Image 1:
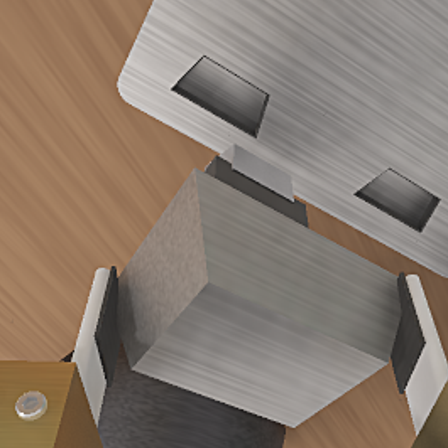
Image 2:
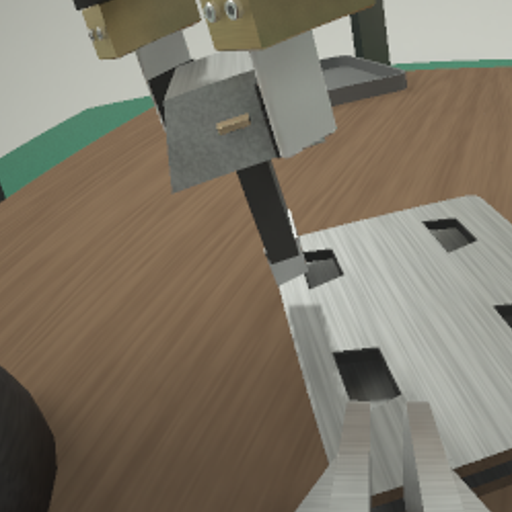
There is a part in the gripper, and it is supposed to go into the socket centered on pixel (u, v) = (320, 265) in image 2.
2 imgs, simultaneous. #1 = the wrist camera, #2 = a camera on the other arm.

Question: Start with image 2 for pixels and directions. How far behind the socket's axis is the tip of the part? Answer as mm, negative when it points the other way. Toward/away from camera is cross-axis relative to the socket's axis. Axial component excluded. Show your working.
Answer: Image 2: tip at [289, 261], socket at [320, 265]
Image 1: tip at [252, 172], socket at [225, 95]
Let g be the gap along the axis, d the offset away from image 2's camera, and s the offset to the right in image 2
s ≈ -9.3 mm
In image 2 it looks 3.4 mm out along the axis: 0.88 g + 0.48 d + 0.01 s = 3.4
In image 1 it looks 8.6 mm across the axis (right is positive): -0.87 d + 0.49 s = 8.6
Solving: g = 12.2 mm, d = -15.1 mm
=> -15.1
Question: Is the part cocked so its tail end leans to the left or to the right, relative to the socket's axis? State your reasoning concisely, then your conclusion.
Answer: Tip at [289, 261]
50 mm back along its center line: [236, 110]
If it were straight, that would be at [253, 102]
The difference has a component of 17.5 px to the left
At about 3.76 px/mm, that's 17.5 / 3.76 = 4.7 mm
Its tail end leans asin(4.7 / 50) = 5° that way, so its tip points to the right
=> Left
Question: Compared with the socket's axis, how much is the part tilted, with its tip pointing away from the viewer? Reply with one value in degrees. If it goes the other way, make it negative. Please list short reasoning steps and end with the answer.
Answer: If it were straight, the part would be seen about 62° from end-on
It's seen about 59° from end-on
Its tail end leans 62 - 59 = 3° toward the viewer, so its tip points away from the viewer
=> 3
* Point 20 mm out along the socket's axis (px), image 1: [223, 125]
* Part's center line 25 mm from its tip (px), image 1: [254, 232]
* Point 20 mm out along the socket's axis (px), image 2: [309, 212]
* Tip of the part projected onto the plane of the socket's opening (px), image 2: [297, 294]
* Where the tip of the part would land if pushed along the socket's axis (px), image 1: [252, 152]
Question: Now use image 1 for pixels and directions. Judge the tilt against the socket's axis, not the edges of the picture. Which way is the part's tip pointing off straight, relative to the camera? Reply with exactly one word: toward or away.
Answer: toward
